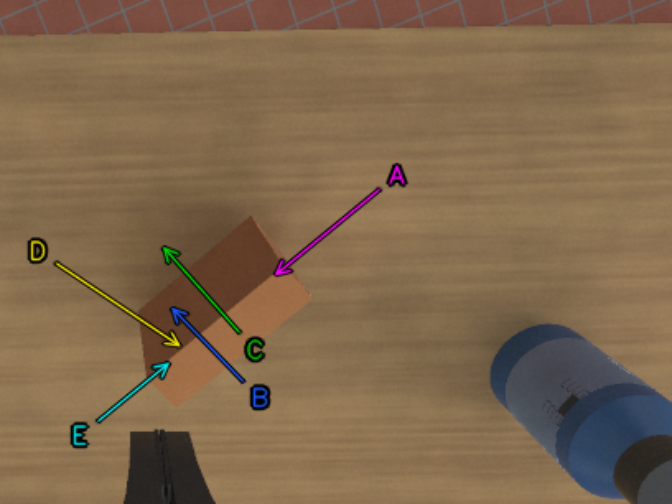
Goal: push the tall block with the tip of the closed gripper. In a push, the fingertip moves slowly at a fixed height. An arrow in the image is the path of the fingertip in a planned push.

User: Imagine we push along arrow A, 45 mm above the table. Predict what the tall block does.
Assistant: It slides along with almost no turn.
